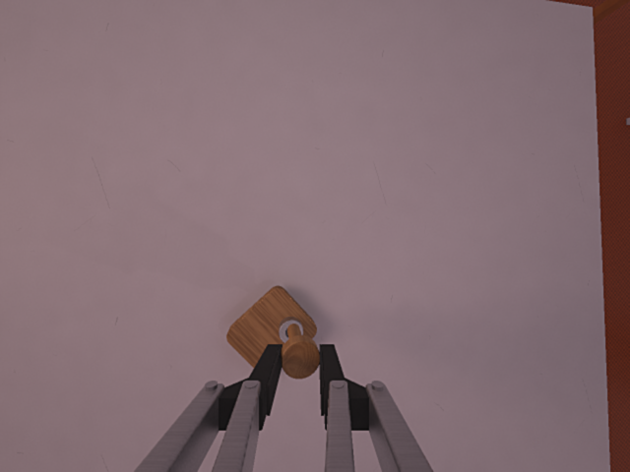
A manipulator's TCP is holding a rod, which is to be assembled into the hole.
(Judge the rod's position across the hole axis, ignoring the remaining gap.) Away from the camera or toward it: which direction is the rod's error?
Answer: Toward the camera.
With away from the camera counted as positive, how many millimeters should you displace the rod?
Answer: 10.1 mm
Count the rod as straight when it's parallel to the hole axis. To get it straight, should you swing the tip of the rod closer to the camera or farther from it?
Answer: farther
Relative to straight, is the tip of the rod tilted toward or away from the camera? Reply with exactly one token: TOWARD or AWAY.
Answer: TOWARD
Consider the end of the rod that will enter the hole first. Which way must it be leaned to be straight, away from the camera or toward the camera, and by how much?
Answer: Away from the camera, 3°
